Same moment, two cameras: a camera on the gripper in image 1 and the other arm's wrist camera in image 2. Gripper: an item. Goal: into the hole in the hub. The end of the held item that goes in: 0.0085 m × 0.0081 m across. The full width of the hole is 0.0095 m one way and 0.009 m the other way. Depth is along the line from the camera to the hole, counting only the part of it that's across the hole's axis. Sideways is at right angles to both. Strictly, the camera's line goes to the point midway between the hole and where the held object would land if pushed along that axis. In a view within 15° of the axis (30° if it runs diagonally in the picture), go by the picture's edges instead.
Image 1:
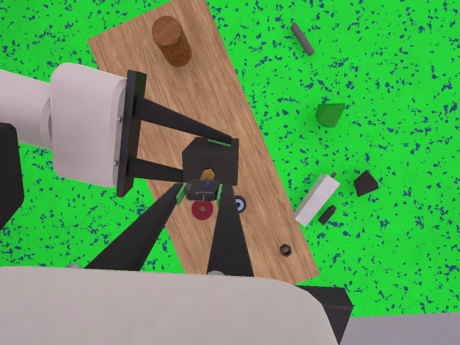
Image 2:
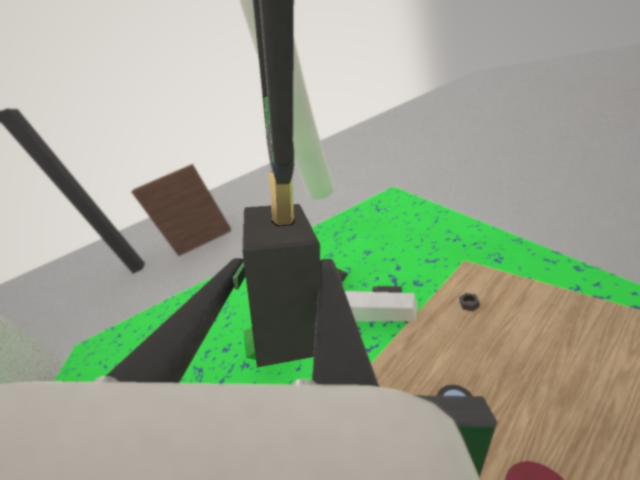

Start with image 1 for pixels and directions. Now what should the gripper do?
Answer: It's lined up and straight, so guide it straight in.
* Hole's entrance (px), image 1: (209, 173)
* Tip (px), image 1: (209, 173)
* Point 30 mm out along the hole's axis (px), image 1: (202, 191)
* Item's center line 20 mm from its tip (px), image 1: (204, 184)
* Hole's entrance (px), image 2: (283, 221)
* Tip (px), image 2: (283, 221)
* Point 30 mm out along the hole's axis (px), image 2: (279, 141)
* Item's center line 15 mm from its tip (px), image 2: (281, 183)
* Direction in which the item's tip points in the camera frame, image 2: [-0.01, 0.90, 0.43]
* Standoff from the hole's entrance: 0.1 mm
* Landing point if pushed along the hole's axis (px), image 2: (283, 221)
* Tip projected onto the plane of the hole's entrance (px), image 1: (209, 173)
